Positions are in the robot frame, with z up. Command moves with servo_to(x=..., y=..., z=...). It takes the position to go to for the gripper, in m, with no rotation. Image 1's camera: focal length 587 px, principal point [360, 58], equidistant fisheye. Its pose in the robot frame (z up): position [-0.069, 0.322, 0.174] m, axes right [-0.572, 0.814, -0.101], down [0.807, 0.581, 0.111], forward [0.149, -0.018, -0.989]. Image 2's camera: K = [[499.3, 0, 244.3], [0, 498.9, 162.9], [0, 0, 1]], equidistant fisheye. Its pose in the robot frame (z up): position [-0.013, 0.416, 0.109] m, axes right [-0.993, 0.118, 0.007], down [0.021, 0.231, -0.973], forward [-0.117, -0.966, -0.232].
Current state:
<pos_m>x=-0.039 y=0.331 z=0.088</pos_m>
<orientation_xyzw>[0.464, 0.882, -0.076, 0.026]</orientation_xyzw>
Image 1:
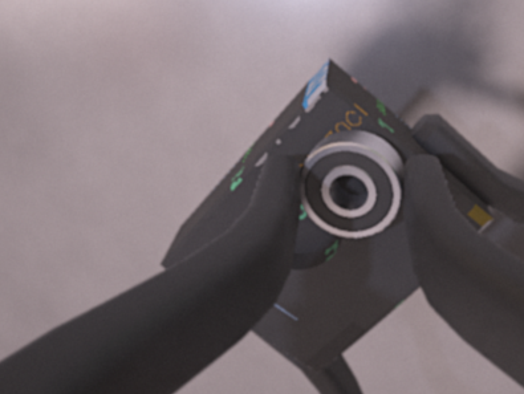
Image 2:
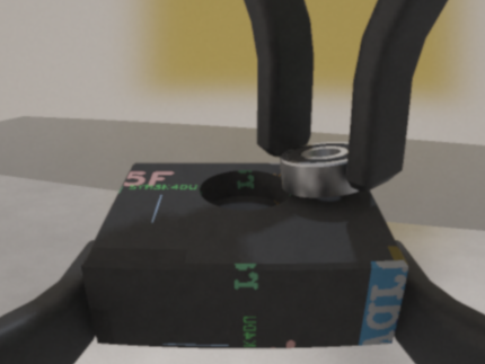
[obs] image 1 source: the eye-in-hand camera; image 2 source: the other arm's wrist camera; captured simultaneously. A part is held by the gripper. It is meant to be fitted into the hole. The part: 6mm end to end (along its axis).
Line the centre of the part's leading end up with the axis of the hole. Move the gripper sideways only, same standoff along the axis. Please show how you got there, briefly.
Now at x=-0.039 y=0.331 z=0.088
Move by x=0.015 y=-0.003 z=0.000
x: -0.039 + 0.015 = -0.024
y: 0.331 - 0.003 = 0.328
z: 0.088 + 0.000 = 0.088
=> servo_to(x=-0.024, y=0.328, z=0.088)

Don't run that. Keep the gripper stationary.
servo_to(x=-0.039, y=0.331, z=0.088)
